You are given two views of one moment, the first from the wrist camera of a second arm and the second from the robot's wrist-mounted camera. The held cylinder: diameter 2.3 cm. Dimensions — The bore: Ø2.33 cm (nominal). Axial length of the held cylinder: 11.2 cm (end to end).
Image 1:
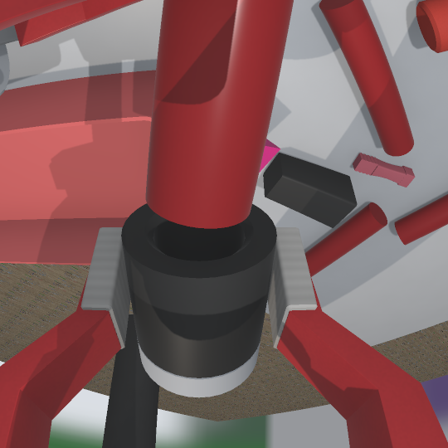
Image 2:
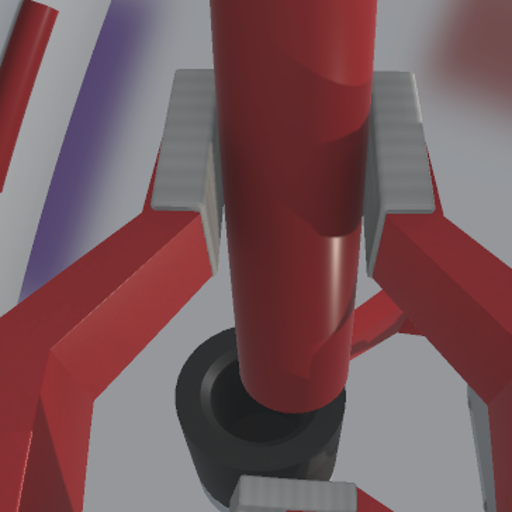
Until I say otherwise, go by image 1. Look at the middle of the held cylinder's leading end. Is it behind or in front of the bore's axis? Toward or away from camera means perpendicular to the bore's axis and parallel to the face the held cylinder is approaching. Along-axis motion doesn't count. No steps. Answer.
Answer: In front
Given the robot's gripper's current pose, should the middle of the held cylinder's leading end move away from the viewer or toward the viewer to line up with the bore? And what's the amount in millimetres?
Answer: 7.6 mm away
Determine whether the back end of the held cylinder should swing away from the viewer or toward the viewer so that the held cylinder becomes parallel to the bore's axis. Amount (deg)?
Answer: 1° toward
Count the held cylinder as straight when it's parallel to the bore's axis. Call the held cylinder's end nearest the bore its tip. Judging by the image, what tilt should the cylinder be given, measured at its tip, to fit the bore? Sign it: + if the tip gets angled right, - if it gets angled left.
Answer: 7°
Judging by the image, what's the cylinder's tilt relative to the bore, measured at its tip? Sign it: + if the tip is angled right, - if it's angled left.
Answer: -7°
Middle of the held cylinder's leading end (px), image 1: (198, 199)
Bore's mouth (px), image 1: (199, 227)
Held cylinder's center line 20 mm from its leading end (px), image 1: (211, 110)
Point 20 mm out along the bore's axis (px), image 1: (199, 152)
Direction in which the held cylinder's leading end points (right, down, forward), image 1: [-0.13, 0.81, 0.57]
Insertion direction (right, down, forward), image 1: [0.00, 0.81, 0.59]
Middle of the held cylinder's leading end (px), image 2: (294, 368)
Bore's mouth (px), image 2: (260, 392)
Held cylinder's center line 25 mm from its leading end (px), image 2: (293, 288)
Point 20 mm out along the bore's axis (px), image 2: (256, 348)
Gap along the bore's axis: 12.1 mm
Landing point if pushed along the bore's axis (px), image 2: (293, 394)
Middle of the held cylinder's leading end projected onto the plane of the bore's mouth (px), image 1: (198, 245)
